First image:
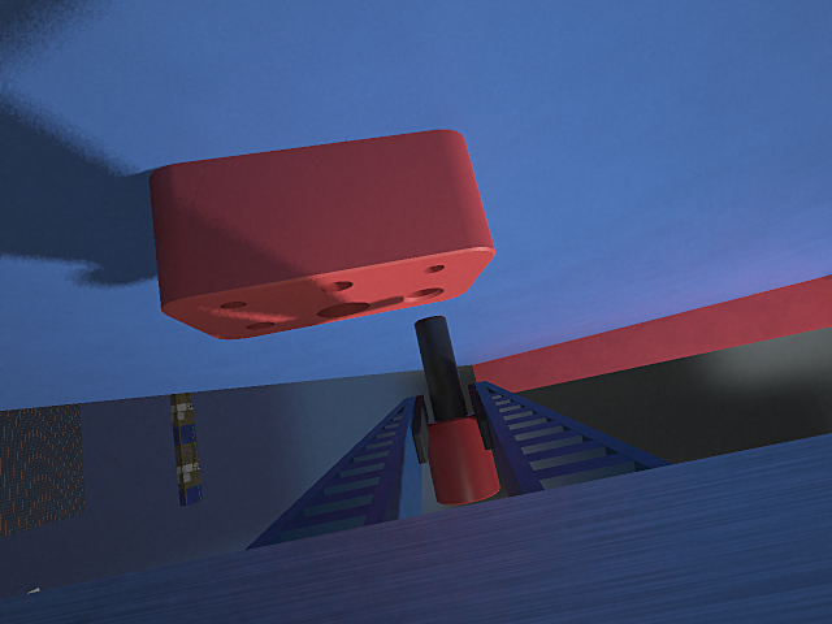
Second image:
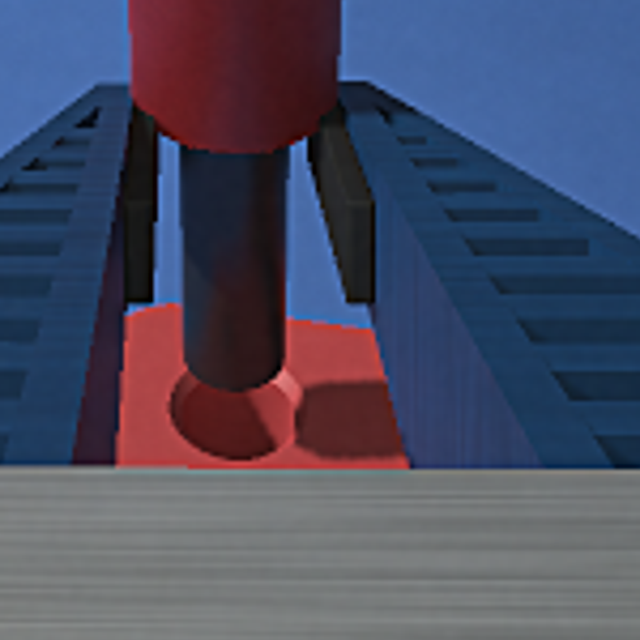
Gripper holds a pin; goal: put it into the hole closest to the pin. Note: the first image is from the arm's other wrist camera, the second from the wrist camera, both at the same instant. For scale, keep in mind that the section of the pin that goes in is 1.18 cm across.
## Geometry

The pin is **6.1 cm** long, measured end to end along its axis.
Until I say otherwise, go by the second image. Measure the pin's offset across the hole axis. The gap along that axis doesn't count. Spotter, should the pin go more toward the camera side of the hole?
No
